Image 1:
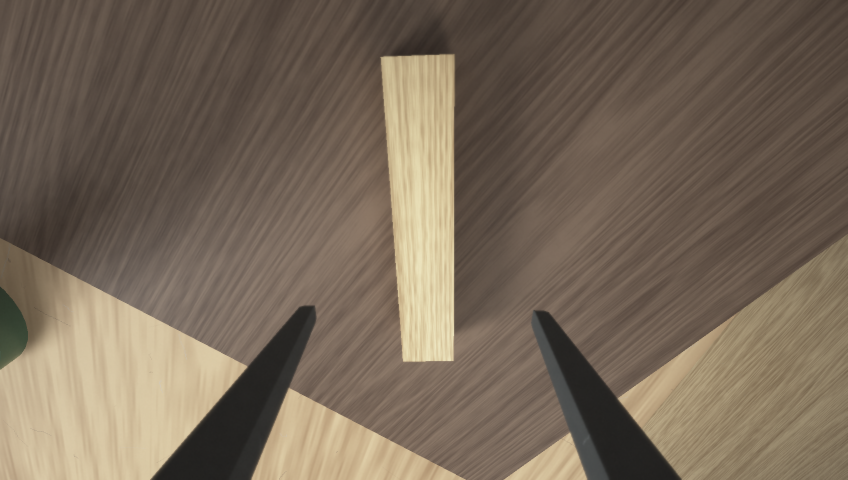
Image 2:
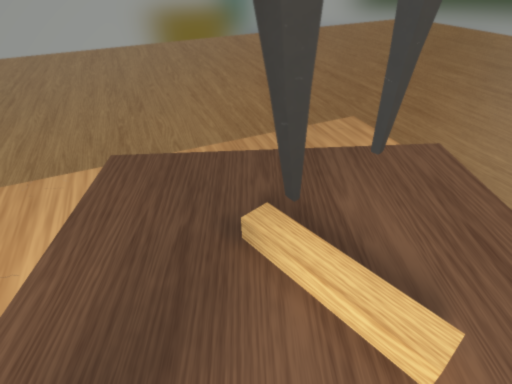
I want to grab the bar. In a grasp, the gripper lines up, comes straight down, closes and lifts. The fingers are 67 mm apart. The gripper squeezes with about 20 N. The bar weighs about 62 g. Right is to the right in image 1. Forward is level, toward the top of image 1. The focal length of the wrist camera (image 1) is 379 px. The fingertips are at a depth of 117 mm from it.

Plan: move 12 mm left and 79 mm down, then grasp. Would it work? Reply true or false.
true
